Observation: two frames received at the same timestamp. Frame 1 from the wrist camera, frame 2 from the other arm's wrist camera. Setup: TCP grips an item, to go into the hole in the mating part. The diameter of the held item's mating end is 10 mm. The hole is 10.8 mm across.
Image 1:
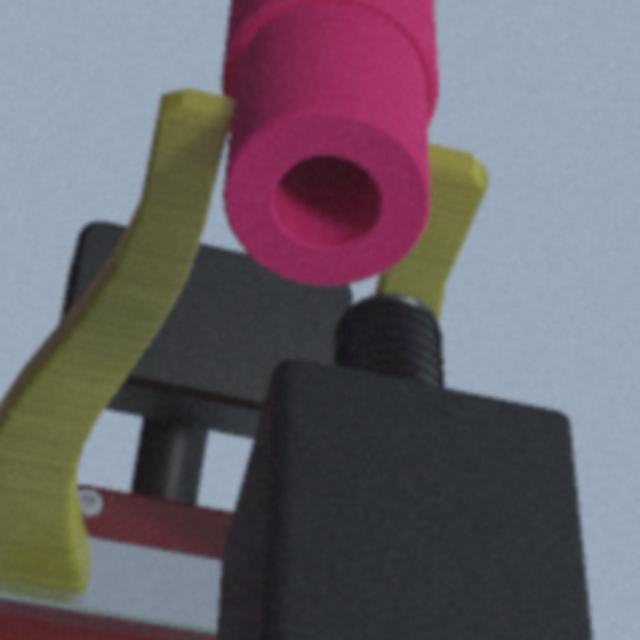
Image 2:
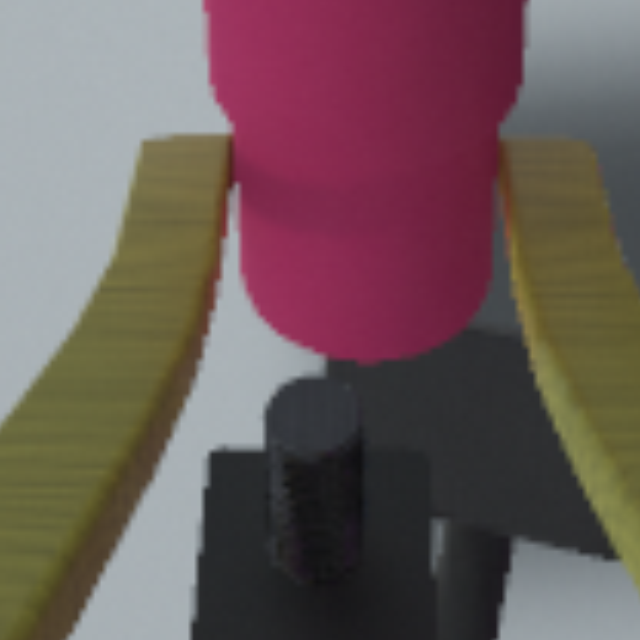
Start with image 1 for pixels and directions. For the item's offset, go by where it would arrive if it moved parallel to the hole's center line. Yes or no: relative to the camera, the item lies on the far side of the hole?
No

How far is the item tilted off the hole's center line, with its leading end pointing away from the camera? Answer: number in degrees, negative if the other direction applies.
-1

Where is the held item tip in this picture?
(388, 333)

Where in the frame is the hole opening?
(326, 203)

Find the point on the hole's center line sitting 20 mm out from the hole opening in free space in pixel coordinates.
(323, 323)

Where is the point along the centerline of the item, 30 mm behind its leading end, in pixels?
(391, 574)

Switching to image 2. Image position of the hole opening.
(365, 264)

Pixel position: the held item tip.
(313, 413)

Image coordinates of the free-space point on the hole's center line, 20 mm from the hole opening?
(366, 415)

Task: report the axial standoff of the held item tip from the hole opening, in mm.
25.8 mm

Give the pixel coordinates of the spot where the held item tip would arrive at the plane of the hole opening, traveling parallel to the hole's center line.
(307, 224)

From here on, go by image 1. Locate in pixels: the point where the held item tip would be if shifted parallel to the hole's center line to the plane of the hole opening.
(386, 176)

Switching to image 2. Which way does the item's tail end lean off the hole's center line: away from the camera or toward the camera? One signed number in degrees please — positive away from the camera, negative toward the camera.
-1

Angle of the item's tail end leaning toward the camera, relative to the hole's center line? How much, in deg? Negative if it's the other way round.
1
